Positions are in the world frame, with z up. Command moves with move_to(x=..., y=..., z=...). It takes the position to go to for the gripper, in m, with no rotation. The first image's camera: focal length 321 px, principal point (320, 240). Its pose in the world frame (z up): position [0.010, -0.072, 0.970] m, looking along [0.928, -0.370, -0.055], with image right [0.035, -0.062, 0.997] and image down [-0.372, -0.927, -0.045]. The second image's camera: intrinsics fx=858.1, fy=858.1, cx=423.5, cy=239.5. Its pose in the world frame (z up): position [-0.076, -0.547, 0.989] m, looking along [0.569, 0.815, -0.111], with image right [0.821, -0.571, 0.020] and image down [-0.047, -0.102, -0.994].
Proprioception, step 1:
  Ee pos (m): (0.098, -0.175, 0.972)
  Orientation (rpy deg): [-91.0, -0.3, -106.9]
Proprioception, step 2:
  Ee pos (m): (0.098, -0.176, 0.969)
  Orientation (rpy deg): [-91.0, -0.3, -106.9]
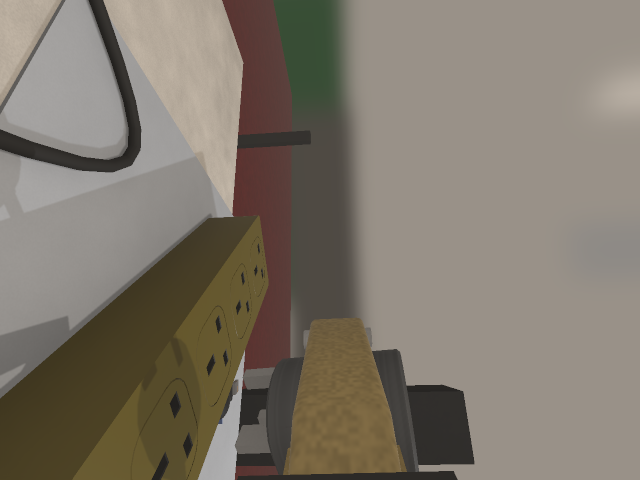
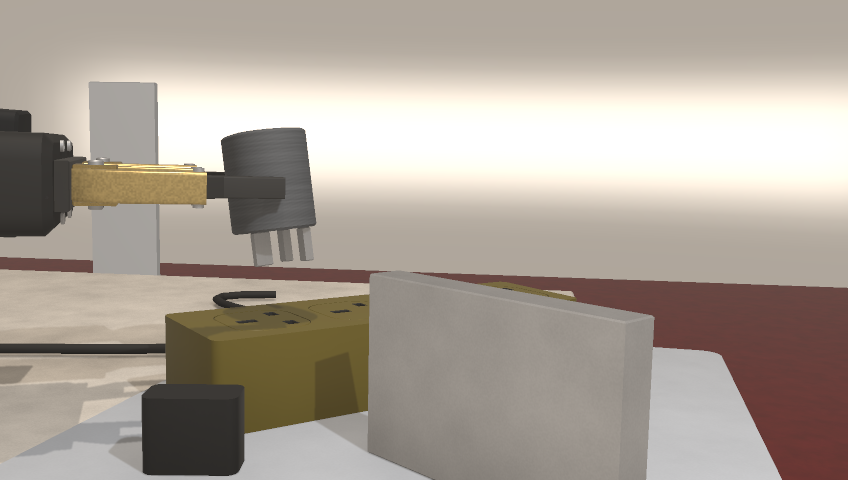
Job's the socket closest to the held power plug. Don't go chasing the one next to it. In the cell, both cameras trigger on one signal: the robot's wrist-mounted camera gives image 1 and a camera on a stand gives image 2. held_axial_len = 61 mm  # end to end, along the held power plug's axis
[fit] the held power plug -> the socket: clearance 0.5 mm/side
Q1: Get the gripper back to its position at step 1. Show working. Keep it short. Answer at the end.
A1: Now at (0.098, -0.176, 0.969)
Move by (0.000, 0.001, 0.003)
x: 0.098 + 0.000 = 0.098
y: -0.176 + 0.001 = -0.175
z: 0.969 + 0.003 = 0.972
Answer: move_to(x=0.098, y=-0.175, z=0.972)

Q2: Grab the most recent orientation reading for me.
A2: [-91.0, -0.3, -106.9]
